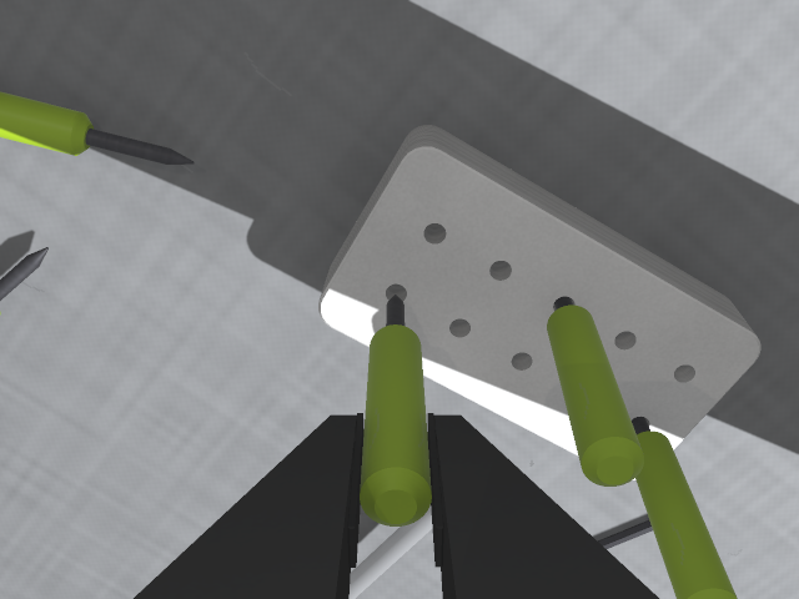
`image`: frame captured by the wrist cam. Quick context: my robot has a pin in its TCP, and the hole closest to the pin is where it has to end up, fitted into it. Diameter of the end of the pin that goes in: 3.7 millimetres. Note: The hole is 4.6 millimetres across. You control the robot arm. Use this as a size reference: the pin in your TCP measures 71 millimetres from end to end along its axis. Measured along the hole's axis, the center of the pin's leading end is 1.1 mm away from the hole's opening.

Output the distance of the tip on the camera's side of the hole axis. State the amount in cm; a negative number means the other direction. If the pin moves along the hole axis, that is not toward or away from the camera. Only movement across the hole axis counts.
0.00
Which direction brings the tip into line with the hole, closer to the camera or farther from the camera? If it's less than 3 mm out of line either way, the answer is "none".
none
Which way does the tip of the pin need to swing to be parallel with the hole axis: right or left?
right
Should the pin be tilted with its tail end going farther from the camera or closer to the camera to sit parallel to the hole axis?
farther
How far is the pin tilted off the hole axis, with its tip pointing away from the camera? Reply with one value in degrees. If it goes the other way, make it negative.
+4
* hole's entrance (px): (396, 293)
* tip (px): (395, 295)
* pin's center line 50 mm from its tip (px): (395, 420)
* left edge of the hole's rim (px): (385, 292)
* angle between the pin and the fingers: 0°
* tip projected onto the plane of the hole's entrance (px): (395, 293)
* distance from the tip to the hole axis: 0.01 cm
